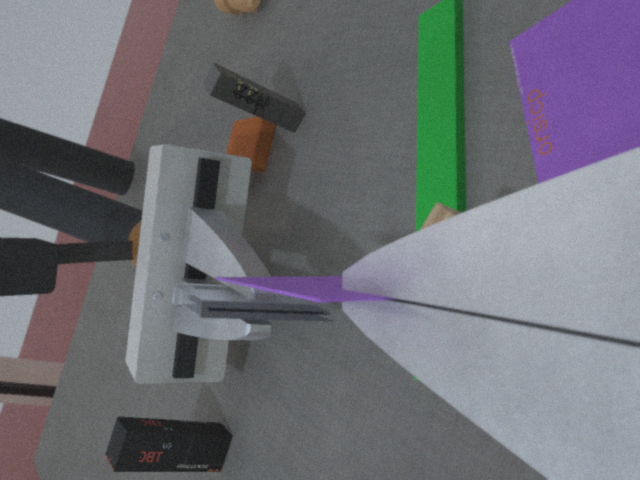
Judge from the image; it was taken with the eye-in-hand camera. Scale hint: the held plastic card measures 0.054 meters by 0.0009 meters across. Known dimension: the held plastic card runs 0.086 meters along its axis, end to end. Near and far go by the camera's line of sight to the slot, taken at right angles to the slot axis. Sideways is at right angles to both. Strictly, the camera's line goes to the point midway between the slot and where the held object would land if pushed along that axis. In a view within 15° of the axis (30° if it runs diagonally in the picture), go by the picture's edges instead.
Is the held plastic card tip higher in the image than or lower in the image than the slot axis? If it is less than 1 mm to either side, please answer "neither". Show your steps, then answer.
Leading end at (280,277), slot at (273,311)
Gap along the axis ≈ 1.6 mm
Pushed straight in, it lands at (279,277)
Its miss has a component of 34.2 px toward the top of the picture
Scale that way ≈ 2.47 px/mm
Offset = 34.2 / 2.47 = 13.8 mm
Final answer: higher

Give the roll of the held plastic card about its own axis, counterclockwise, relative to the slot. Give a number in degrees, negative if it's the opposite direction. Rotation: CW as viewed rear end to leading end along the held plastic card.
4

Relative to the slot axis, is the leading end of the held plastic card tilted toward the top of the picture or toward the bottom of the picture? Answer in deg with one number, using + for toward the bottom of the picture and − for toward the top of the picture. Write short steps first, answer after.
Leading end at (280,277)
30 mm back along its center line: (314,283)
If it were straight, that would be at (314,287)
The difference has a component of 4.1 px toward the top of the picture
At about 2.79 px/mm, that's 4.1 / 2.79 = 1.5 mm
Its rear end leans asin(1.5 / 30) = 3° that way, so its leading end points toward the bottom of the picture
Final answer: 3
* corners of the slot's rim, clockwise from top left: (211,307), (329,311), (329,314), (210,311)
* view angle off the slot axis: 25°
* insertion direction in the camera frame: [-0.46, -0.06, 0.89]
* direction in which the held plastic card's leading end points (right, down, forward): [-0.46, -0.01, 0.89]
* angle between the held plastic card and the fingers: 0°
